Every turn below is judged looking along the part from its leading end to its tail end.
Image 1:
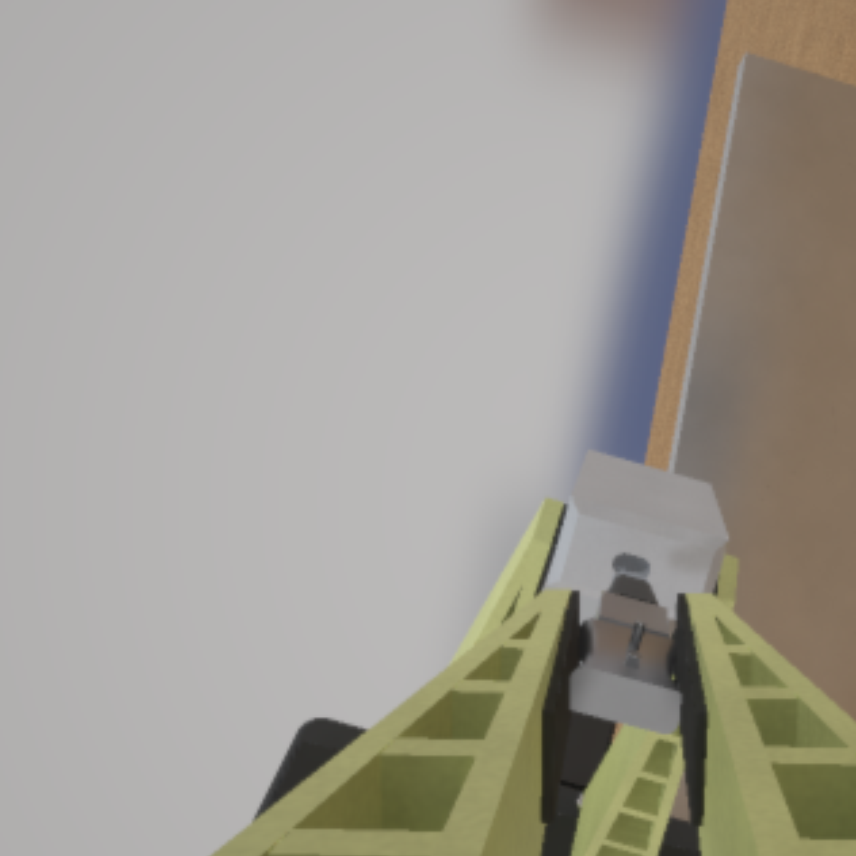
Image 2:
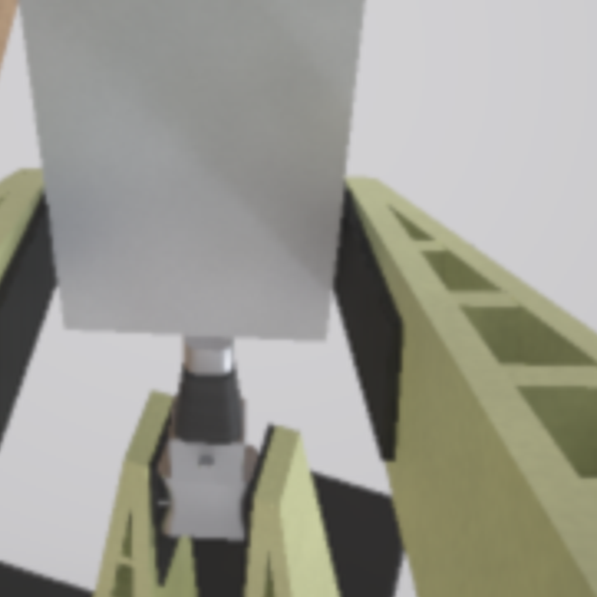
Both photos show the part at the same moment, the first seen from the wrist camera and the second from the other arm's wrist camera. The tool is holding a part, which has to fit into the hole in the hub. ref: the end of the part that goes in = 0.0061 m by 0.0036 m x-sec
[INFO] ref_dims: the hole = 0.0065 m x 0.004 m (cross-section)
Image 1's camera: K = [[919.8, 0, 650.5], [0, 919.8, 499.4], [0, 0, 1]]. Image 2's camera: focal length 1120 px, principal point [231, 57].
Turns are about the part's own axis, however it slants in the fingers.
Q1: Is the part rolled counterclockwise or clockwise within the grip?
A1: counterclockwise
